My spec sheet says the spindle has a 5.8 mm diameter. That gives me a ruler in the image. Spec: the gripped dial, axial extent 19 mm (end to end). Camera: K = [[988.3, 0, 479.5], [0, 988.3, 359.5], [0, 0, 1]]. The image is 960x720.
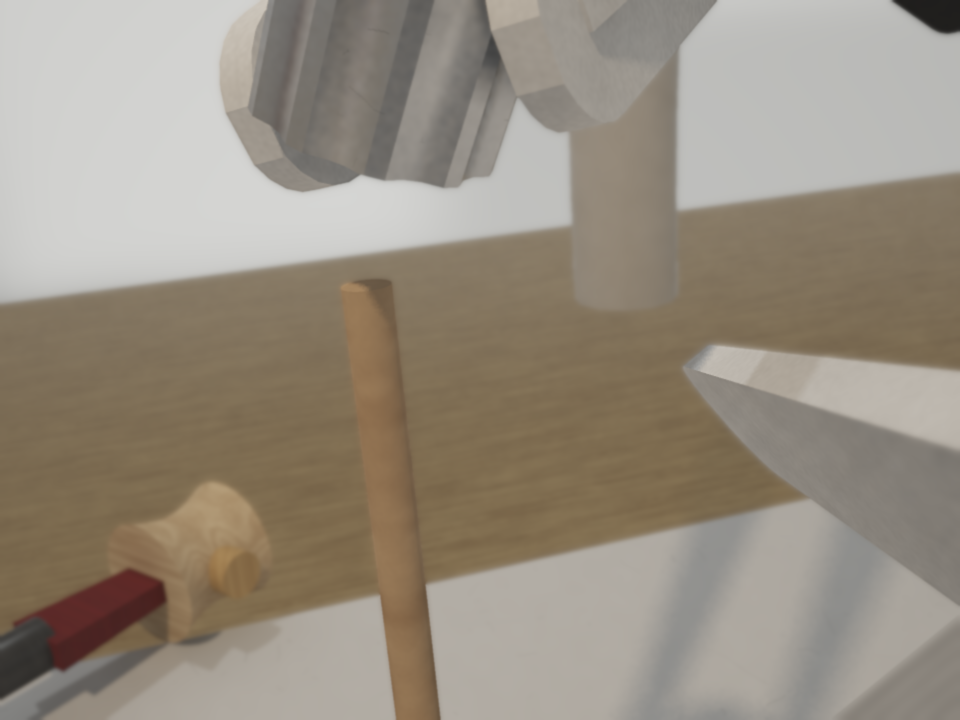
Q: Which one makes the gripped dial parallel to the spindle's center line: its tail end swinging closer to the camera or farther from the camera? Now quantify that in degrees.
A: farther, 16 degrees
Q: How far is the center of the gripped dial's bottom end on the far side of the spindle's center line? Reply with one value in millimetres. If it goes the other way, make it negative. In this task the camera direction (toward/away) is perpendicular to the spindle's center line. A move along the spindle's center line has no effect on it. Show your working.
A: Leading end at (374, 130), spindle at (366, 285)
Gap along the axis ≈ 16.8 mm
Pushed straight on, it lands at (391, 290)
Its miss has a component of 8.0 px closer to the camera
Scale that way ≈ 2.16 px/mm
Offset = 8.0 / 2.16 = 3.7 mm
Answer: -3.7
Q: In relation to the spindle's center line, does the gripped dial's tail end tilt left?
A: no
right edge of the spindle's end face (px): (392, 282)
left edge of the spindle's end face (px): (340, 287)
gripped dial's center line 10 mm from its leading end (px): (399, 34)
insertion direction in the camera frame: [0.08, 0.95, 0.31]
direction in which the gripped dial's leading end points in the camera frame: [-0.30, 0.82, 0.50]
